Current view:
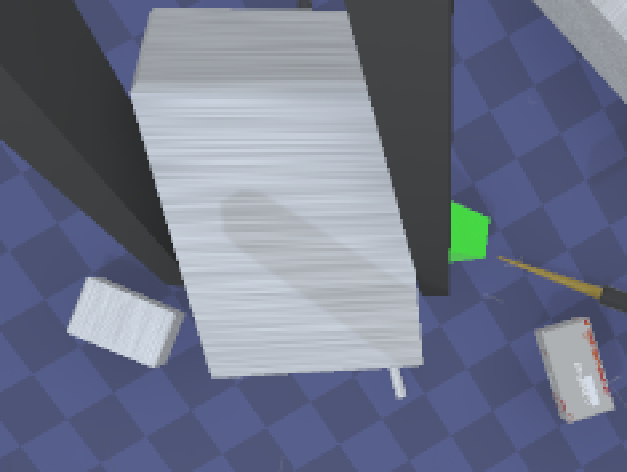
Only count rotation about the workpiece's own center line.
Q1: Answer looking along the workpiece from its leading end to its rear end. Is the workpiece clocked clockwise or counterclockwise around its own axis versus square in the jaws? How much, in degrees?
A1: 8° clockwise
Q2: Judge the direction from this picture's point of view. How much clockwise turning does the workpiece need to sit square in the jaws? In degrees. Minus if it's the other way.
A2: 8
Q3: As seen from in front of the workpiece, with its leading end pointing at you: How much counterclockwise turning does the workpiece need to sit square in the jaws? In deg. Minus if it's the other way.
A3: 8
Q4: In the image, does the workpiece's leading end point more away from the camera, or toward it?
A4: away
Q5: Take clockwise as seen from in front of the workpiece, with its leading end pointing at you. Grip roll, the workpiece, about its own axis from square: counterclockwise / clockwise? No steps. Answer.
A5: clockwise
